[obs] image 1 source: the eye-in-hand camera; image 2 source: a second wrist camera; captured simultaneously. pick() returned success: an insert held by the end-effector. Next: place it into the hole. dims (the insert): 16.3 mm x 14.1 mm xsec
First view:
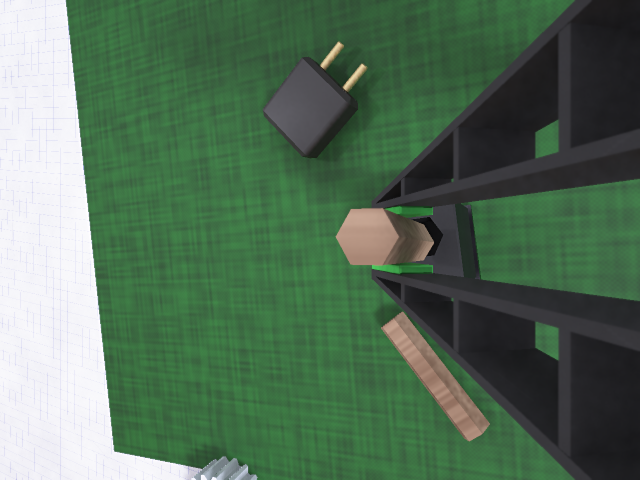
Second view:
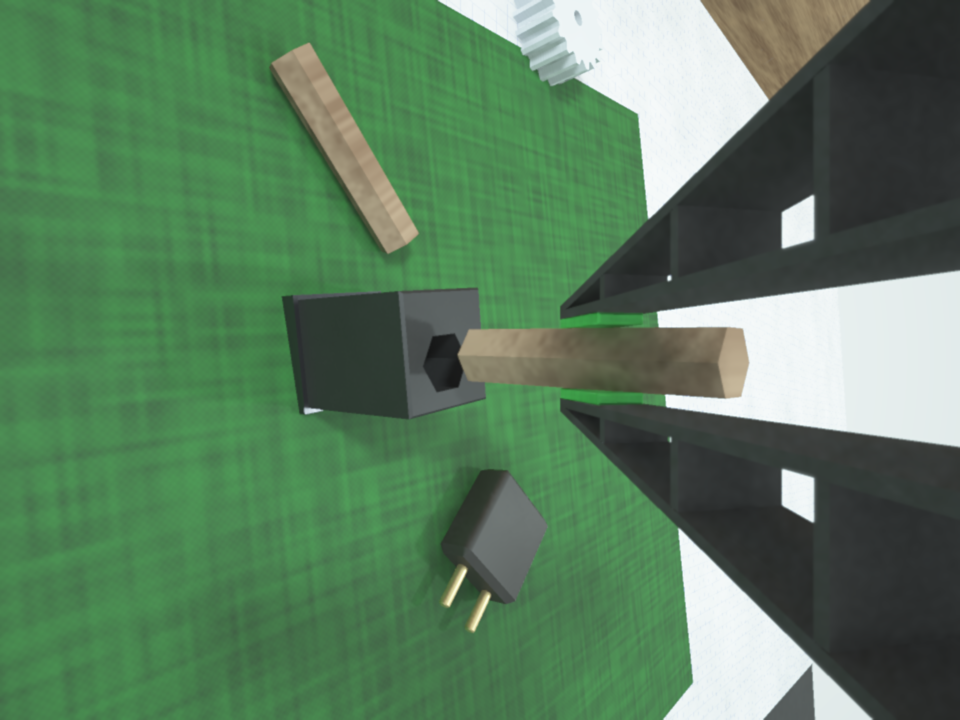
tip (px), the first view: (413, 242)
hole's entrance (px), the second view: (445, 362)
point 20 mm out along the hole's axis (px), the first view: (409, 236)
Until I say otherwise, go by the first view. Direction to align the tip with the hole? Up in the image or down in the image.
up
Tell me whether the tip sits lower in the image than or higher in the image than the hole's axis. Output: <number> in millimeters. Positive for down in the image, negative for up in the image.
2.2
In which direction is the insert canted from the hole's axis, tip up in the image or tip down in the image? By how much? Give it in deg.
1° down
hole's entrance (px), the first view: (420, 237)
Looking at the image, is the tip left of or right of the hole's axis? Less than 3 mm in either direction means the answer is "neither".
neither
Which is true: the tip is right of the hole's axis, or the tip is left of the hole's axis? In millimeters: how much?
0.4 mm left
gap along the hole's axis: 12.4 mm
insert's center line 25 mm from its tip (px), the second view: (550, 357)
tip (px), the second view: (478, 355)
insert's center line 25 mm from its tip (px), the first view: (401, 240)
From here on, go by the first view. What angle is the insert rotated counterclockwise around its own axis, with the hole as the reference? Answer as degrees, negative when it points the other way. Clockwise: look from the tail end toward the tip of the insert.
-7
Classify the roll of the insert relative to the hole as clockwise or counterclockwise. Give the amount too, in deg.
7° clockwise
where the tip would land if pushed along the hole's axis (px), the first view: (420, 242)
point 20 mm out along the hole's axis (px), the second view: (499, 363)
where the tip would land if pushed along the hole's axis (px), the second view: (446, 355)
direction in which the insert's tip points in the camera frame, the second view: [-0.73, -0.02, 0.68]
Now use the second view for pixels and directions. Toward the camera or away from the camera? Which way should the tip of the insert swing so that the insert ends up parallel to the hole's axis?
toward
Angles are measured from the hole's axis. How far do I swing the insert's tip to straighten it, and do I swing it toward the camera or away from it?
4°, toward the camera
